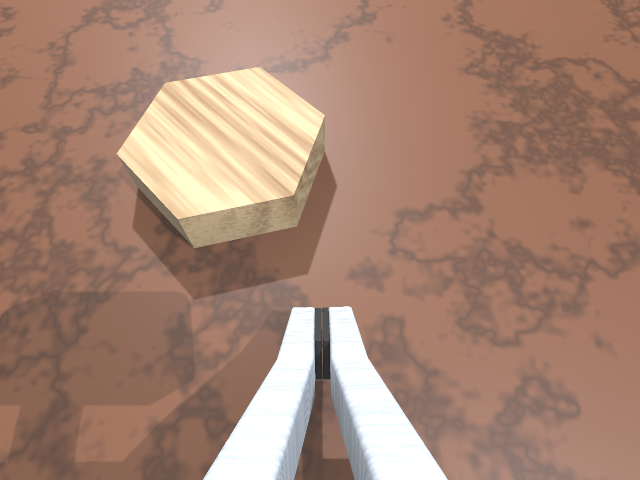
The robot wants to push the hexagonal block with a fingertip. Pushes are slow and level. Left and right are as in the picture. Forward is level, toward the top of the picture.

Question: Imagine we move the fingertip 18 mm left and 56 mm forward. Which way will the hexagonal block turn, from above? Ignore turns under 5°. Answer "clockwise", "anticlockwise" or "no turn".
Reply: anticlockwise

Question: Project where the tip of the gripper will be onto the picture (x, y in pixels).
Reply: (269, 164)

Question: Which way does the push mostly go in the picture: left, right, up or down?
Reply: up
